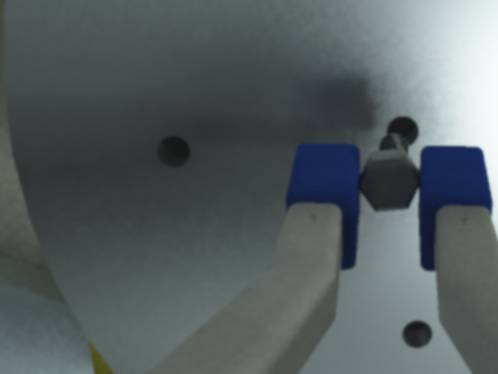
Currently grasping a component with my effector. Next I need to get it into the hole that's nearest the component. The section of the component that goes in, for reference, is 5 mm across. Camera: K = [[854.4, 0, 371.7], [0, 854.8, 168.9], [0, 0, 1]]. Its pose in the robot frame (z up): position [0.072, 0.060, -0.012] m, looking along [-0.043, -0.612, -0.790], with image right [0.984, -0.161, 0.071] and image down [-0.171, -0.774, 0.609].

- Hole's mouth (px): (402, 131)
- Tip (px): (393, 147)
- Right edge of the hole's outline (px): (418, 131)
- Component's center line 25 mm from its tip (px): (389, 178)
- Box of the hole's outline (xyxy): [386, 116, 418, 147]
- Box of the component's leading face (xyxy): [379, 132, 408, 161]
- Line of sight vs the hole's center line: 13.3°
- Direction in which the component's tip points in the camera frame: [0.05, -0.20, 0.98]
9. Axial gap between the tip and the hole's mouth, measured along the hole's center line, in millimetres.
Unclear from nearly end-on: roughly 1 to 17 mm. A side view would settle it.
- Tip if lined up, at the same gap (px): (407, 145)
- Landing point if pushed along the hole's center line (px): (389, 133)
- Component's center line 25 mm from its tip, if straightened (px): (406, 189)
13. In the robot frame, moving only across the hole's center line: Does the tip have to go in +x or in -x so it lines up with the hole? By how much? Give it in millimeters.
+x, 2 mm
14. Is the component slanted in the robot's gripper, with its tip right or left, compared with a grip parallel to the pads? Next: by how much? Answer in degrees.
Right, 1.4°
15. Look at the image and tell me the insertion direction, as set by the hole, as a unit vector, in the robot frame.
[-0.04, -0.38, -0.92]
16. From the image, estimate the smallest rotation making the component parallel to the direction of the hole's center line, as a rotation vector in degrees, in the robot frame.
[4, 4, -2]
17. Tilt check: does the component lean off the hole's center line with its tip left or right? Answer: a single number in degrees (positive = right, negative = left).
5.2
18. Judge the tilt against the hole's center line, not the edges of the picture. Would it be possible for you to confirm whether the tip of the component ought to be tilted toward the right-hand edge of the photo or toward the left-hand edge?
It ought to be tilted toward the left-hand edge.
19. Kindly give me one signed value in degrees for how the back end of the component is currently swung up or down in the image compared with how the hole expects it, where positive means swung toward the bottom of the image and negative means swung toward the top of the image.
-3.4°
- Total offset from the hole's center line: 2 mm
